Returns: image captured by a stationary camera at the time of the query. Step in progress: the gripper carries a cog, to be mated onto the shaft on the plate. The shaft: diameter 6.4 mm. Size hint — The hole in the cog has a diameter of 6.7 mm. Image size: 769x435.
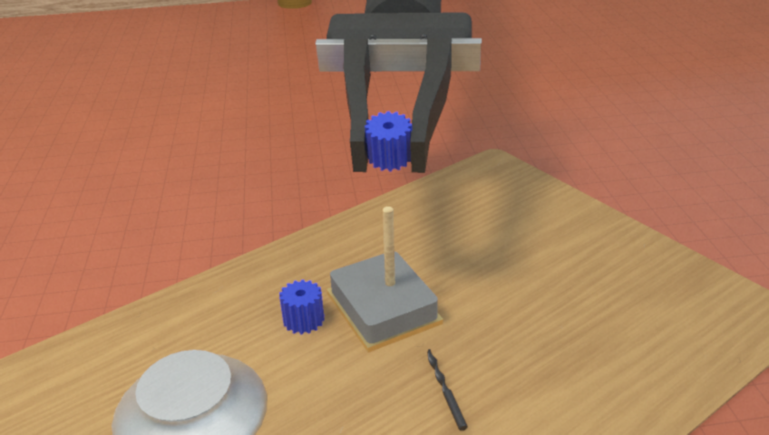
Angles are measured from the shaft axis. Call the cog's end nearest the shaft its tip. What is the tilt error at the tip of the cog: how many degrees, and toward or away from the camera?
11° away from the camera
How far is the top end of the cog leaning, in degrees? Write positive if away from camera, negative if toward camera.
-11°
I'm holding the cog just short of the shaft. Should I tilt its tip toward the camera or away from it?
Toward the camera.
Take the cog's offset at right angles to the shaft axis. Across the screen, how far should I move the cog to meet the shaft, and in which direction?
2.2 mm to the left
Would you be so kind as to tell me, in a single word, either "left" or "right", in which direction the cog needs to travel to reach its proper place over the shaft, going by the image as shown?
left
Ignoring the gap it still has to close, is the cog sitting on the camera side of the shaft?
No
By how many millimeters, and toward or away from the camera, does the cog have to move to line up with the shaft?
13.5 mm toward the camera.
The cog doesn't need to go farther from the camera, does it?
No, it doesn't.
